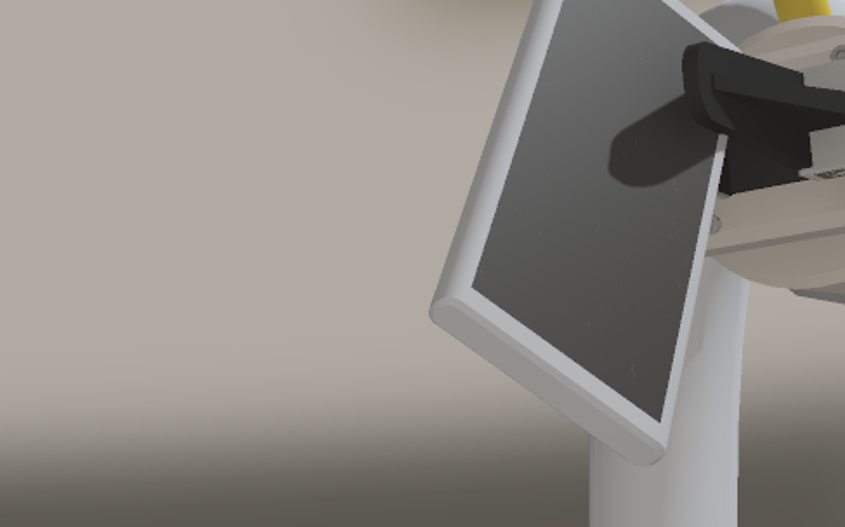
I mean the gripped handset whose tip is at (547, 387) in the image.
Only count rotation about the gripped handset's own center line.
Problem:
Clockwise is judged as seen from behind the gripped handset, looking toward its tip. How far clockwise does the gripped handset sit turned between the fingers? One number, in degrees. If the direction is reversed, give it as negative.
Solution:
29
